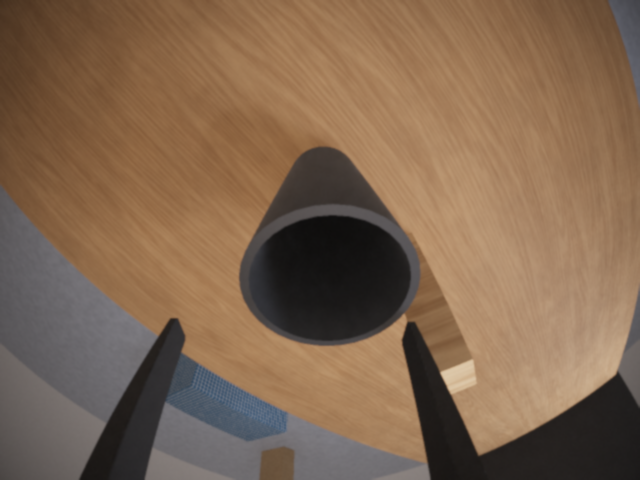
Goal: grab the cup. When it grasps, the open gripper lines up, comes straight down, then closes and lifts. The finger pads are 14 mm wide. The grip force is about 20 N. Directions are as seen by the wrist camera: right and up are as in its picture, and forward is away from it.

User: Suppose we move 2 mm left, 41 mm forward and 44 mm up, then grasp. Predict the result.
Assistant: A finger hits the cup on the way in.

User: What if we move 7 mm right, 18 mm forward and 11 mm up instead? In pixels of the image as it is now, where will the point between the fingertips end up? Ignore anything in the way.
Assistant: [308, 298]

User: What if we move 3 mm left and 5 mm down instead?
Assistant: [282, 343]
